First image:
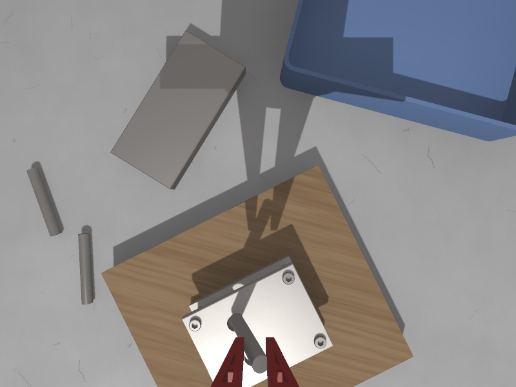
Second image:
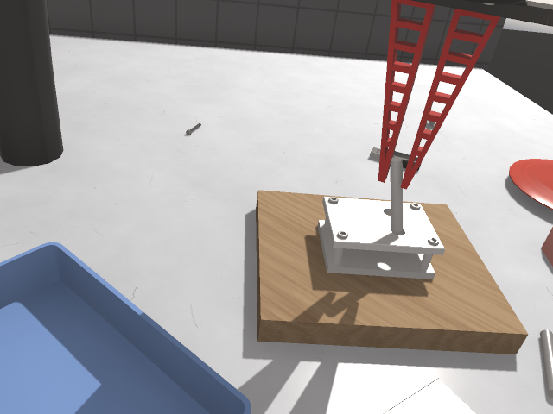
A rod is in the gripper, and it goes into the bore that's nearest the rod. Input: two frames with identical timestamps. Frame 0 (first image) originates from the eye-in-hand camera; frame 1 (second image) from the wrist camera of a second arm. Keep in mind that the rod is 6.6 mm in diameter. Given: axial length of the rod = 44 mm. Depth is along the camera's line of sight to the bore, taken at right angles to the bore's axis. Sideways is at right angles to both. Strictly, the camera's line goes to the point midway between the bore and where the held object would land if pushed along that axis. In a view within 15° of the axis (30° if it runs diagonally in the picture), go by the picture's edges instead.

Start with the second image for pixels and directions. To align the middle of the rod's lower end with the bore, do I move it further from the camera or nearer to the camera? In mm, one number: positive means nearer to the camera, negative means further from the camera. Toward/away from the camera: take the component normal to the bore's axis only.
-3.6

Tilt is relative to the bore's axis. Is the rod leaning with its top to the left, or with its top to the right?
Top to the left

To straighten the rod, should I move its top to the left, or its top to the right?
Top to the right
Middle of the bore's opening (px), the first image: (235, 323)
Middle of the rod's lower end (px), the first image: (236, 319)
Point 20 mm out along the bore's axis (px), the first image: (232, 341)
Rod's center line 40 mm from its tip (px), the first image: (257, 358)
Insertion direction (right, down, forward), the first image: [0.00, 0.00, 1.00]
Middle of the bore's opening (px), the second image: (398, 231)
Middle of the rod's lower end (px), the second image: (397, 228)
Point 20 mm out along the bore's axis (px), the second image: (407, 202)
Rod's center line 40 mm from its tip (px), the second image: (396, 166)
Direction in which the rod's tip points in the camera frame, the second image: [0.14, 0.88, 0.46]
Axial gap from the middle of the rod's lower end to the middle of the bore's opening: 3.6 mm
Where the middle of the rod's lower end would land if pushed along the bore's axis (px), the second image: (395, 233)
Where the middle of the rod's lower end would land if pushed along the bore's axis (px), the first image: (236, 316)

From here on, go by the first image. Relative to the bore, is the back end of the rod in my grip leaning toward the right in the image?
Yes

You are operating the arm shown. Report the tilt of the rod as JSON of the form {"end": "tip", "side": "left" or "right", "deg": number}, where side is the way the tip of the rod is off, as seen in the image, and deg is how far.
{"end": "tip", "side": "left", "deg": 15}
